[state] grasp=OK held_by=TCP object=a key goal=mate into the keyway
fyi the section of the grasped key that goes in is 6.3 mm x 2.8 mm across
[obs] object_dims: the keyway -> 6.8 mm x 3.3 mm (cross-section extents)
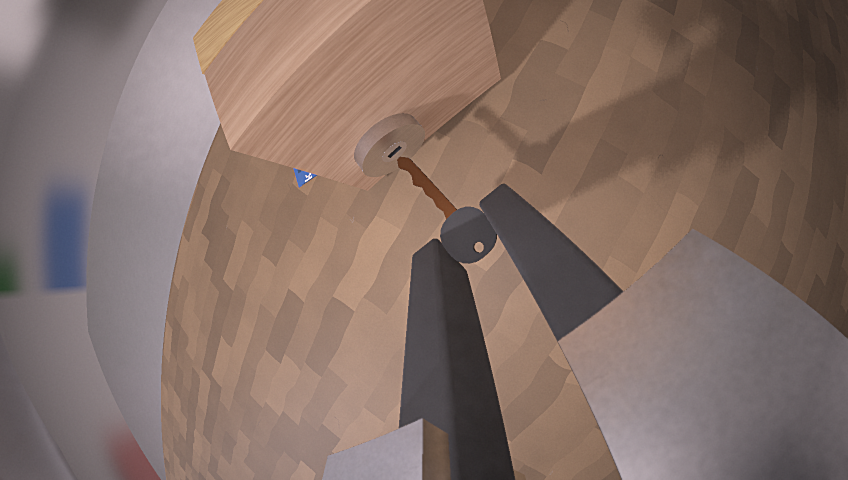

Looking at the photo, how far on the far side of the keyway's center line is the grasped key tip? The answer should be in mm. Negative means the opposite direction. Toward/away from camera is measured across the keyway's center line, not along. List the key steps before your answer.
Leading end at (399, 159), keyway at (394, 151)
Gap along the axis ≈ 4.5 mm
Pushed straight in, it lands at (394, 151)
Its miss has a component of 0.7 px towards the camera
Scale that way ≈ 1.09 px/mm
Offset = 0.7 / 1.09 = 0.6 mm
Answer: -0.6
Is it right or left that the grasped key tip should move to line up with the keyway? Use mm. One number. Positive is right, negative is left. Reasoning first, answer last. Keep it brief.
Leading end at (399, 159), keyway at (394, 151)
Gap along the axis ≈ 4.5 mm
Pushed straight in, it lands at (394, 151)
Its miss has a component of 0.2 px left
Scale that way ≈ 2.37 px/mm
Offset = 0.2 / 2.37 = 0.1 mm
Answer: 0.1
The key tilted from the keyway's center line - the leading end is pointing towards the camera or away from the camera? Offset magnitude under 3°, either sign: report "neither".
neither
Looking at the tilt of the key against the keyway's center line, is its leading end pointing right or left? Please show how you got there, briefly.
Leading end at (399, 159)
50 mm back along its center line: (481, 250)
If it were straight, that would be at (473, 256)
The difference has a component of 9.9 px right
At about 2.66 px/mm, that's 9.9 / 2.66 = 3.7 mm
Its tail end leans asin(3.7 / 50) = 4° that way, so its leading end points left
Answer: left
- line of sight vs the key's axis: 64°
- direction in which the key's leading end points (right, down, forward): [-0.63, -0.75, 0.22]
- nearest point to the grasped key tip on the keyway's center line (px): (400, 159)
